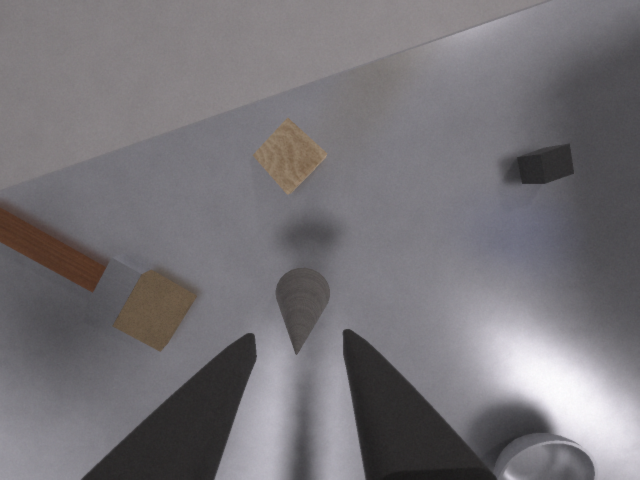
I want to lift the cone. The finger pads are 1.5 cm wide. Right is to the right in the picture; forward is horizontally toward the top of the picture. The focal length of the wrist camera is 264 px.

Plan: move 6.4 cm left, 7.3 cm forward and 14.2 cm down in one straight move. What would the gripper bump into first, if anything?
The table

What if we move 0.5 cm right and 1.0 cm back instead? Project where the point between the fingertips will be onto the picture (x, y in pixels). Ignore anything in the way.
[309, 362]

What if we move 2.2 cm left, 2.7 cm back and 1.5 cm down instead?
[262, 372]

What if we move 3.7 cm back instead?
[300, 409]
